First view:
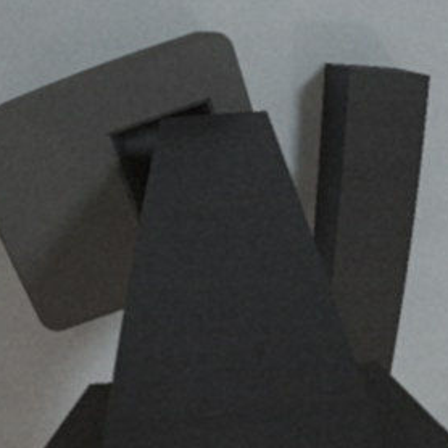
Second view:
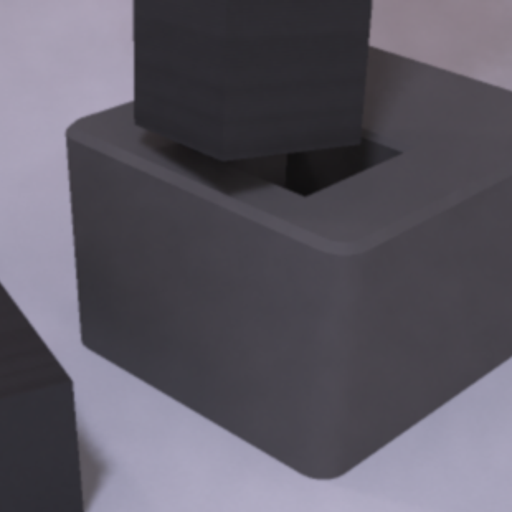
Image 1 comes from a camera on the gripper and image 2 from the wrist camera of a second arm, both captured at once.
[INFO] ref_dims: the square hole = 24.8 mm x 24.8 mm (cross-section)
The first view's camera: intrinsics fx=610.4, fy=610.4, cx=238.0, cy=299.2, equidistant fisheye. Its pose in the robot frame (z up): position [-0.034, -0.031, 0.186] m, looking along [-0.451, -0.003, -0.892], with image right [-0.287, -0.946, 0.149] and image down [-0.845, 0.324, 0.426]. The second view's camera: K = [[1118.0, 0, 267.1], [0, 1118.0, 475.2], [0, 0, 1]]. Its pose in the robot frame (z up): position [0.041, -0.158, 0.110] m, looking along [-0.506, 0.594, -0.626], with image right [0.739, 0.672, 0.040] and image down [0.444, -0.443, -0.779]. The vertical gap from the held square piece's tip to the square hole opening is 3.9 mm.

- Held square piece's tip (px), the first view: (217, 163)
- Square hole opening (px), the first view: (174, 166)
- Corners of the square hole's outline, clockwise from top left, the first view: (109, 136), (207, 102), (237, 195), (144, 227)
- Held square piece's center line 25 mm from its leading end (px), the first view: (220, 206)
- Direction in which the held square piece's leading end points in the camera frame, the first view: [-0.06, -0.55, 0.83]
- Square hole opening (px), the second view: (296, 145)
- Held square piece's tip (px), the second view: (245, 134)
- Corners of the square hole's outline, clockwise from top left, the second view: (184, 143), (289, 104), (406, 147), (304, 193)
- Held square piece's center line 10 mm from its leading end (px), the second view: (248, 64)
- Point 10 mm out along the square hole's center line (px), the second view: (300, 81)
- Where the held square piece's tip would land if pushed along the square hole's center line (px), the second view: (245, 159)
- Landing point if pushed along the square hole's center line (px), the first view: (215, 159)
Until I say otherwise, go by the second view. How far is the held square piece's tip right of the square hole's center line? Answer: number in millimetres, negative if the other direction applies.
-7.8
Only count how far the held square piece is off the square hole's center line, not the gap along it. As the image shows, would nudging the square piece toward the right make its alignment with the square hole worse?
No
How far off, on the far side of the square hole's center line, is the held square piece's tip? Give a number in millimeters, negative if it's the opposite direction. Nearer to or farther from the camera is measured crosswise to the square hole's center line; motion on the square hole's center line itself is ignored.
-6.3
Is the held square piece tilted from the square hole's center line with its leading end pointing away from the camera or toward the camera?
Toward
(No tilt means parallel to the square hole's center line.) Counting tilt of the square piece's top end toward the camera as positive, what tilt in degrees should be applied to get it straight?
9°
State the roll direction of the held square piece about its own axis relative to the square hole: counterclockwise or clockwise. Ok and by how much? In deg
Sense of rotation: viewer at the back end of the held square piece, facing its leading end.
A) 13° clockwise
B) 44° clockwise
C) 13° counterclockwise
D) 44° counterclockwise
A
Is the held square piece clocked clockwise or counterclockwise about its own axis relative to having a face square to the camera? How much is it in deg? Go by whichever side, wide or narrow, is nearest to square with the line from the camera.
35° counterclockwise
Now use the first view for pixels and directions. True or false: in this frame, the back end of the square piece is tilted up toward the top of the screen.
False
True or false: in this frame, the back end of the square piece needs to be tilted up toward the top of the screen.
True
